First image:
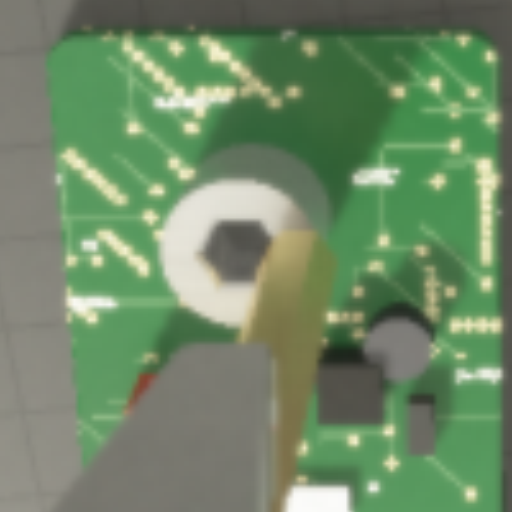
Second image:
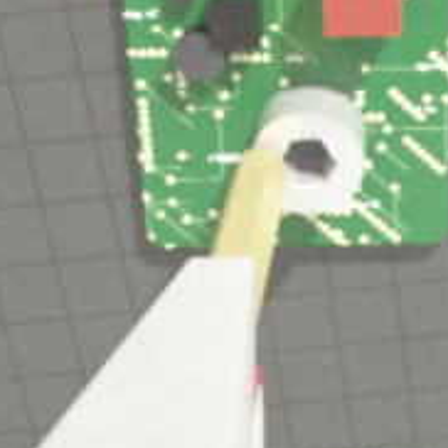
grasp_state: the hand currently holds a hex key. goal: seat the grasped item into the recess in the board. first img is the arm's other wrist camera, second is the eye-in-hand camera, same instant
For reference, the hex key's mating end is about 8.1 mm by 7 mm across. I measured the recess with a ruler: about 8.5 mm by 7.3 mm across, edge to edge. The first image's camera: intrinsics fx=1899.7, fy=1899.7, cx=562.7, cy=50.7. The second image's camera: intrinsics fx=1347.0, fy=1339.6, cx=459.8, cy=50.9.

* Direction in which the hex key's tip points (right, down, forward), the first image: [-0.03, -0.30, 0.95]

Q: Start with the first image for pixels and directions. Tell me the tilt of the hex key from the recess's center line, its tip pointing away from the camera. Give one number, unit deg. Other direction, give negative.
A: 1

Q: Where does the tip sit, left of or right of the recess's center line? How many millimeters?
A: 6 mm right
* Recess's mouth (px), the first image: [240, 254]
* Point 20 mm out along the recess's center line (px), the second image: [297, 233]
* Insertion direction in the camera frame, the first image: [-0.01, -0.31, 0.95]
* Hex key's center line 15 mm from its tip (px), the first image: [284, 323]
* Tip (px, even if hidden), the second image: [262, 170]
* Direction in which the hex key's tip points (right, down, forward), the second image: [-0.02, -0.39, 0.92]
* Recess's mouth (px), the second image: [307, 164]
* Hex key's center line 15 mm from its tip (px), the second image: [248, 222]
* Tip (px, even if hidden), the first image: [299, 260]
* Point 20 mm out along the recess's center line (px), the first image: [207, 340]
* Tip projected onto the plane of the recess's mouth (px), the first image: [301, 253]
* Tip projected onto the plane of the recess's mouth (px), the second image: [263, 164]

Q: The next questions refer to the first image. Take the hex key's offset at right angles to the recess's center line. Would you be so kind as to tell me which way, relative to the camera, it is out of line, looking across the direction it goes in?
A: Toward the camera

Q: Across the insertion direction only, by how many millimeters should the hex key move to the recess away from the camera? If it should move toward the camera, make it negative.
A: +2 mm

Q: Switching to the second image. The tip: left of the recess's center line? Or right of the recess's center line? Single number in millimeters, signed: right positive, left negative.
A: -6

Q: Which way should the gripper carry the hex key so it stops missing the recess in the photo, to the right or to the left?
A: It should carry it to the right.
